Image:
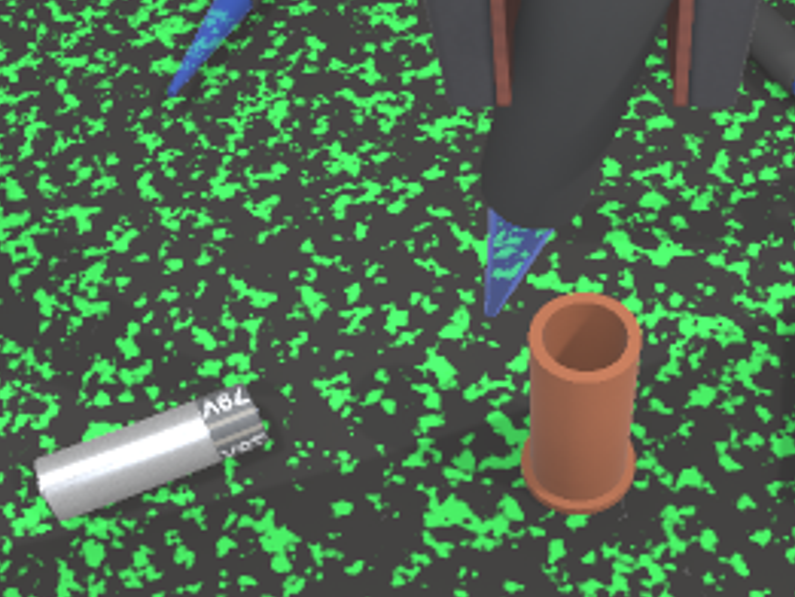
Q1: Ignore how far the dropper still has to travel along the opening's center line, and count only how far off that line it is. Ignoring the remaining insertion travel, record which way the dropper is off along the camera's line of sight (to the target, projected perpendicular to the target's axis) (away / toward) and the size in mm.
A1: Toward, 1 mm

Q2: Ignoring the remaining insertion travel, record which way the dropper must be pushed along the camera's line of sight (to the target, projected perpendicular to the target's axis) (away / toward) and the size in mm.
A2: Away, 1 mm

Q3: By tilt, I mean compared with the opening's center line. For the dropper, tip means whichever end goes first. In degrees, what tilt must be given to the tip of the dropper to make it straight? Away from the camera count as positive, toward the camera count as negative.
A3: -14°

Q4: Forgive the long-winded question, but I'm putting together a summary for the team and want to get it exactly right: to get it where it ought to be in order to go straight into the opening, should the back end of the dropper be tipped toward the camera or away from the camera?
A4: Away

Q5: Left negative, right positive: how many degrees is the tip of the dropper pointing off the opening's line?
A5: -9°

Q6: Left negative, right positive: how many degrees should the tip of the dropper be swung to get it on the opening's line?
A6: 9°

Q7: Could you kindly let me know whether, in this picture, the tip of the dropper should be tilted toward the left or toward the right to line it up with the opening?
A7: The tip should be tilted toward the right.

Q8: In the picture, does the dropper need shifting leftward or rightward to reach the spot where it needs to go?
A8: It needs shifting rightward.
